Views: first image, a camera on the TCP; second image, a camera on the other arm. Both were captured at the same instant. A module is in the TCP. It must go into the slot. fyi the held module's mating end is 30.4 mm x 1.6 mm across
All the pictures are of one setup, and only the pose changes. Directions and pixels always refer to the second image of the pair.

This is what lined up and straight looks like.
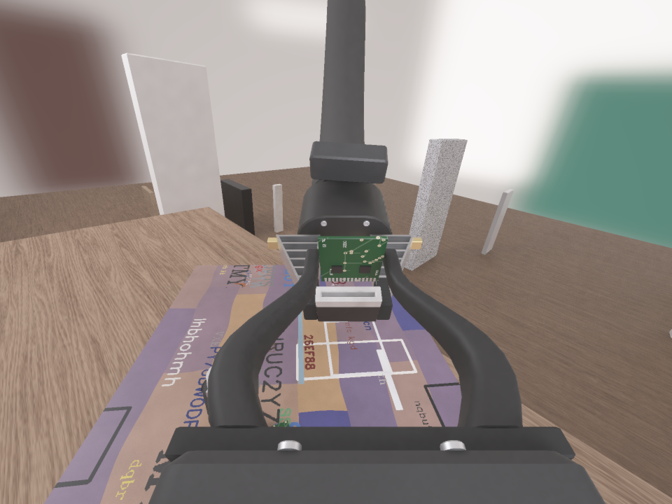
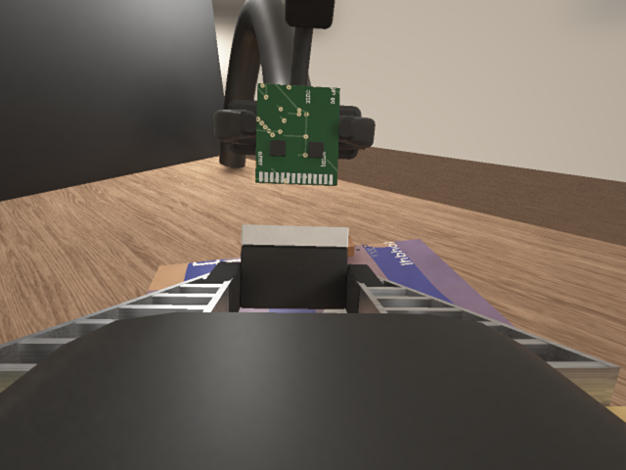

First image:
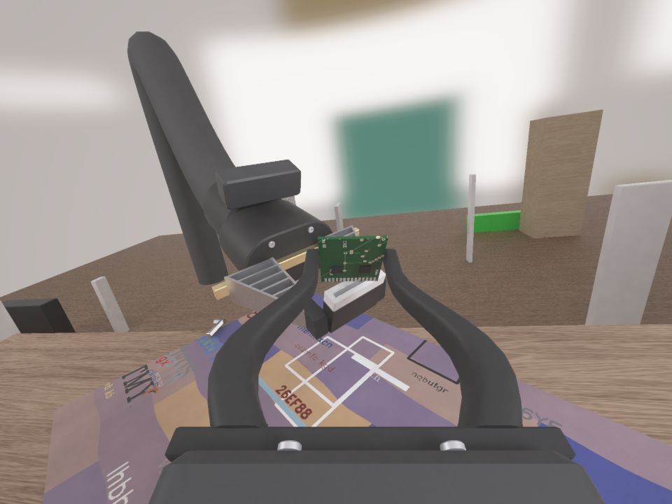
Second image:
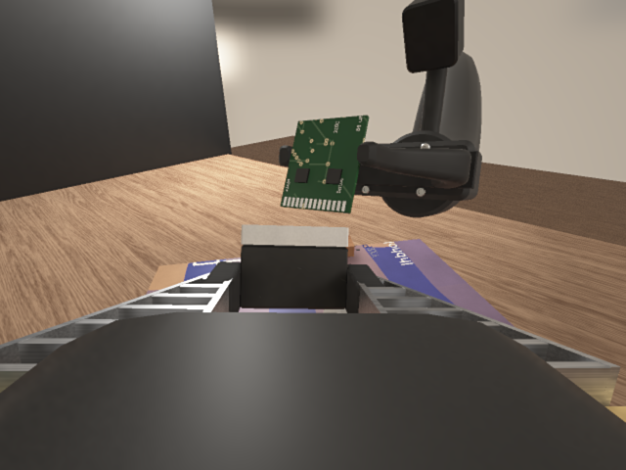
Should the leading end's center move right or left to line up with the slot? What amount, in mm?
6 mm left

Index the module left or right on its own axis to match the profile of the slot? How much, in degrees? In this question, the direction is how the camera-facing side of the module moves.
36 deg right

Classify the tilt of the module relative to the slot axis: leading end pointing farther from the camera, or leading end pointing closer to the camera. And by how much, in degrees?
6 deg closer

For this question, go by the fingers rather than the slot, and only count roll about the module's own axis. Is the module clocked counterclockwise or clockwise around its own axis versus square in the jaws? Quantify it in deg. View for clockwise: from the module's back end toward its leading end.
1 deg counterclockwise

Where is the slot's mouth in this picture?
(295, 226)
